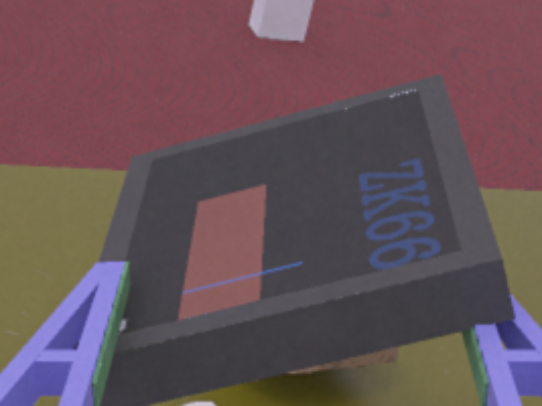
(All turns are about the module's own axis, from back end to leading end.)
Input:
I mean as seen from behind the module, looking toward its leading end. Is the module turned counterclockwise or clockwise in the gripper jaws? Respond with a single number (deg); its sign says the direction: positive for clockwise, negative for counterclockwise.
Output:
-16
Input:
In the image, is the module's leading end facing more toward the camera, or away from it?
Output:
away
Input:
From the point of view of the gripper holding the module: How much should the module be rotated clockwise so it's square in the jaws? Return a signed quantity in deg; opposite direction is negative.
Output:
16
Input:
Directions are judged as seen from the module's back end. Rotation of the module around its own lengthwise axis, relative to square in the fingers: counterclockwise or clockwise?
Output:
counterclockwise
